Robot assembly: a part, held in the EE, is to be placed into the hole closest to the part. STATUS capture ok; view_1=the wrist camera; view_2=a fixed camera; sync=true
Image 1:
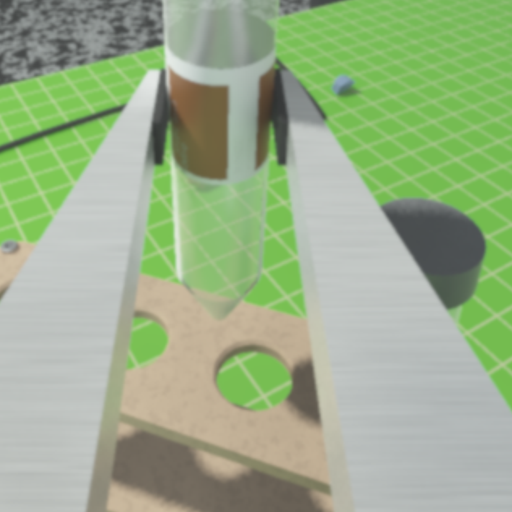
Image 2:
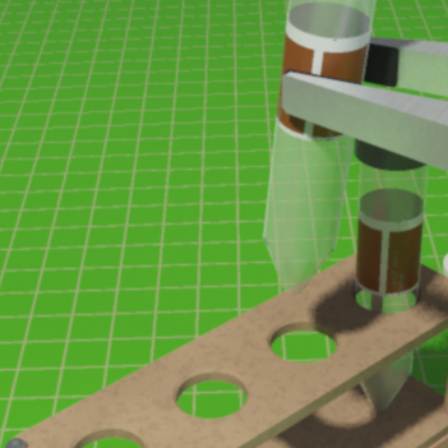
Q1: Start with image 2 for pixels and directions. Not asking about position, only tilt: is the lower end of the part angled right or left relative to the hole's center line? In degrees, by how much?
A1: Left, 6 degrees
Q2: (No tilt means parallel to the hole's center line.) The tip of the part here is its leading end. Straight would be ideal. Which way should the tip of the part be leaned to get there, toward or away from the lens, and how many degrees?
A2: Toward the lens, 3°
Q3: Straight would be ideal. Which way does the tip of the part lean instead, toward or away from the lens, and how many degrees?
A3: Away from the lens, 3°
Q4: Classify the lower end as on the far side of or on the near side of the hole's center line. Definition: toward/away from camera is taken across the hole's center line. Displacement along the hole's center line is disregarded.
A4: Near side
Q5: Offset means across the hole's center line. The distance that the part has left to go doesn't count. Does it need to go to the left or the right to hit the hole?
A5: right
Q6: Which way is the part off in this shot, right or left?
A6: It's off to the left.
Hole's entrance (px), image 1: [254, 373]
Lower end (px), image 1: [219, 311]
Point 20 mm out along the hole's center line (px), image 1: [256, 330]
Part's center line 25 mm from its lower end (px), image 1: [219, 256]
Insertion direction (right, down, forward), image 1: [0.00, 0.87, 0.49]
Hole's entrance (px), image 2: [303, 339]
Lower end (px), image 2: [293, 289]
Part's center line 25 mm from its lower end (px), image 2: [301, 229]
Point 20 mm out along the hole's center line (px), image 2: [304, 294]
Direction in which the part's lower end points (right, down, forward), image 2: [-0.07, 0.76, 0.64]
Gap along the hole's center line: 0.0299 m
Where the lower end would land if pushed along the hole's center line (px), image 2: [293, 358]
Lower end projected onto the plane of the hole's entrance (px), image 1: [219, 377]
